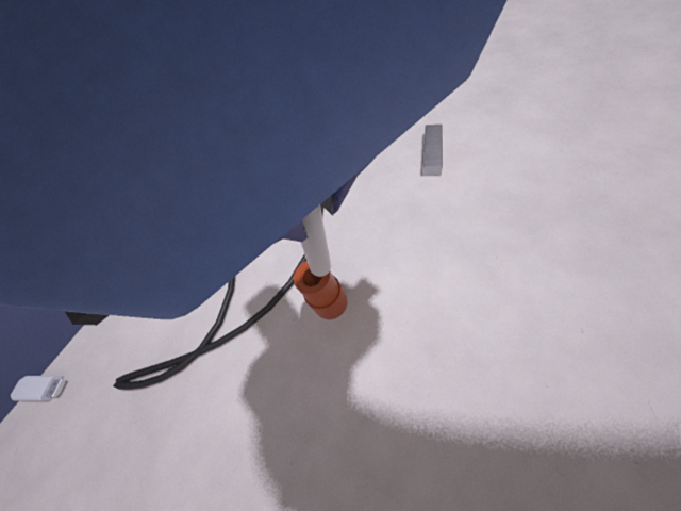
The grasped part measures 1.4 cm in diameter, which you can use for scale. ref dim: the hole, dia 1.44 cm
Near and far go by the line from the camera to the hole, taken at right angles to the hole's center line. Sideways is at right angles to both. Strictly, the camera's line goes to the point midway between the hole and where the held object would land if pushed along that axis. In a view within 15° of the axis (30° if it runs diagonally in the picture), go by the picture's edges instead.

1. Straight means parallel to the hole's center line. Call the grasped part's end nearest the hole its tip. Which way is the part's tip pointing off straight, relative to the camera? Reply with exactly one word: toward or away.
away
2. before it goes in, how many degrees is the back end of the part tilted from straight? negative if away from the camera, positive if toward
+5.8°
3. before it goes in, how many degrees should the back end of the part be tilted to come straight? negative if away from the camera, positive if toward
-5.8°
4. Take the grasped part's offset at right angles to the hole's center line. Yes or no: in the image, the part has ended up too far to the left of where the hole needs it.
No
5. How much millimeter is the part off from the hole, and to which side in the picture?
8.5 mm to the right
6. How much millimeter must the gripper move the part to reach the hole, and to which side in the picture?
8.5 mm to the left
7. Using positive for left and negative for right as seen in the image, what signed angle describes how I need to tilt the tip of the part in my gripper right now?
-6.6°
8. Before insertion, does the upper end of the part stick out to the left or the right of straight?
right
